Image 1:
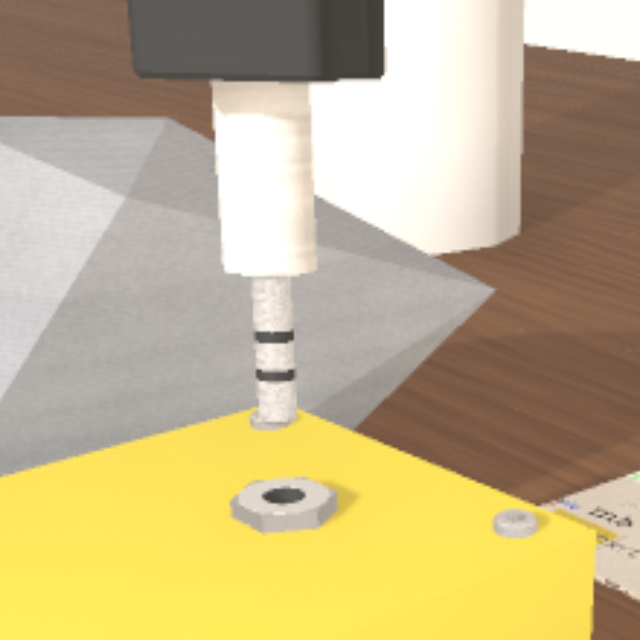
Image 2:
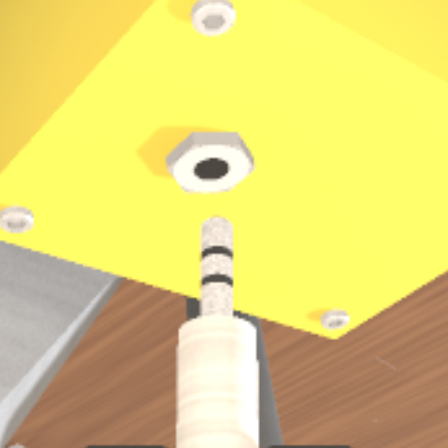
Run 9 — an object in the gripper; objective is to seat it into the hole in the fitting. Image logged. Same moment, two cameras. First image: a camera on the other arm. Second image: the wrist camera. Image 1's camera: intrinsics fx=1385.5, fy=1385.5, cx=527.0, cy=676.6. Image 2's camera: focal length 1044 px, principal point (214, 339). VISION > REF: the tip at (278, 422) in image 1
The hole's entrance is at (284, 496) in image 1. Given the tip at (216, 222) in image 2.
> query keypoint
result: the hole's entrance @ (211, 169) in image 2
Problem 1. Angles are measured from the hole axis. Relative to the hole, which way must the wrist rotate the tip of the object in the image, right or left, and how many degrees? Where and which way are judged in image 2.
Left, 6 degrees
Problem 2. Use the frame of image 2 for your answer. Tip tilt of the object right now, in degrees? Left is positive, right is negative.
-6°
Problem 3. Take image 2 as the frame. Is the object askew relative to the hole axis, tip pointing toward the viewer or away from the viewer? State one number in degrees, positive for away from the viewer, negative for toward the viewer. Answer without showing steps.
0
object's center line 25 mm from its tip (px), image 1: (263, 137)
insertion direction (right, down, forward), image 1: [-0.02, 0.86, 0.50]
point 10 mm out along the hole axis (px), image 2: (221, 241)
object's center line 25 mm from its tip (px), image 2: (217, 430)
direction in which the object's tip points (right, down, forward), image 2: [0.00, -0.89, 0.46]
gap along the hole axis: 0.7 cm
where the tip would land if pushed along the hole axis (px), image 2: (210, 169)
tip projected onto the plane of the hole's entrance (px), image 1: (283, 495)
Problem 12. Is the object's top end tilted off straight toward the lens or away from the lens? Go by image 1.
Away from the lens, 6 degrees.
